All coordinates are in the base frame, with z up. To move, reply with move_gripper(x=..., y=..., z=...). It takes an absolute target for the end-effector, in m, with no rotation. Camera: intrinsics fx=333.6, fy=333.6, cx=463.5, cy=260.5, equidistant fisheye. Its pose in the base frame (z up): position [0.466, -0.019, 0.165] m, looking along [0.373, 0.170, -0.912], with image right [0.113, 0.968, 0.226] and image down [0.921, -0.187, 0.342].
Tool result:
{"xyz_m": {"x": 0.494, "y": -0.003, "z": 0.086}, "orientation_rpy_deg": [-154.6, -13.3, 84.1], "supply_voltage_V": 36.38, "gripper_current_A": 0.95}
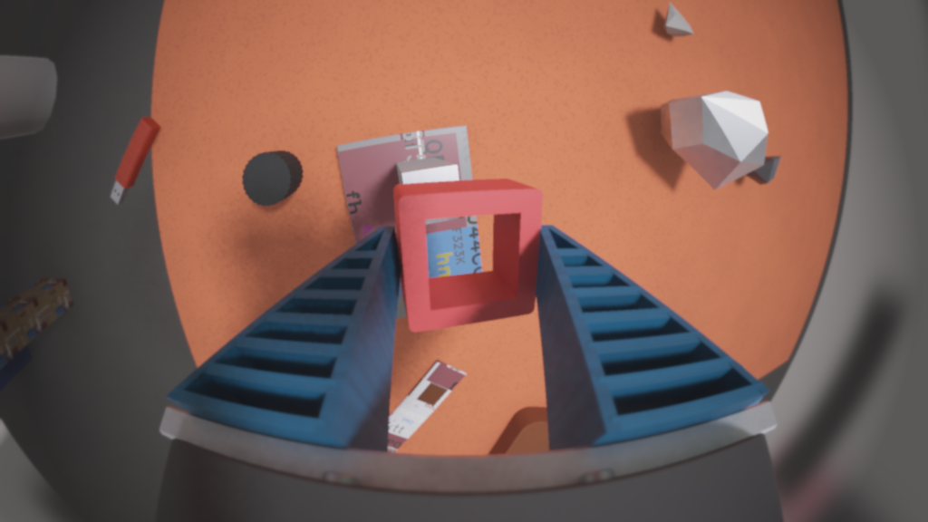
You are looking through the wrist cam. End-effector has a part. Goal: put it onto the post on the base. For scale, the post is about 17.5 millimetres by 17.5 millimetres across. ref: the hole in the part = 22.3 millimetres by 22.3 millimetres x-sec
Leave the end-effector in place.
move_gripper(x=0.494, y=-0.003, z=0.086)
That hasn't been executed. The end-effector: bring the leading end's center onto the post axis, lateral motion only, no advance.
move_gripper(x=0.483, y=-0.006, z=0.086)
